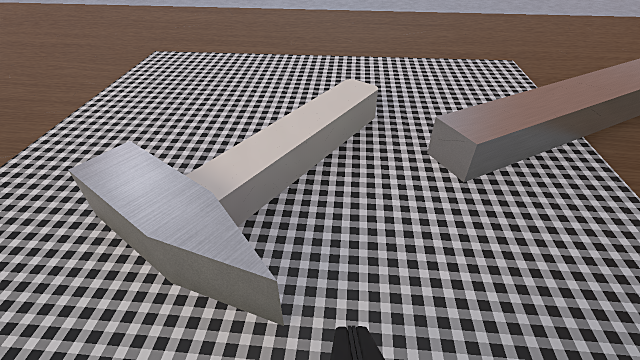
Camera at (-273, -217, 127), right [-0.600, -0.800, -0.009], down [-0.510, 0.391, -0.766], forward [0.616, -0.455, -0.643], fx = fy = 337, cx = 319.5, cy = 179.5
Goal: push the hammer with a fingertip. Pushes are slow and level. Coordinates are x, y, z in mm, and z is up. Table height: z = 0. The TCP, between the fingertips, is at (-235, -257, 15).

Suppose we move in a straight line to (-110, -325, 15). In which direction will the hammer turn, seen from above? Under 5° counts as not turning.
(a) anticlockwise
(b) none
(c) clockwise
a
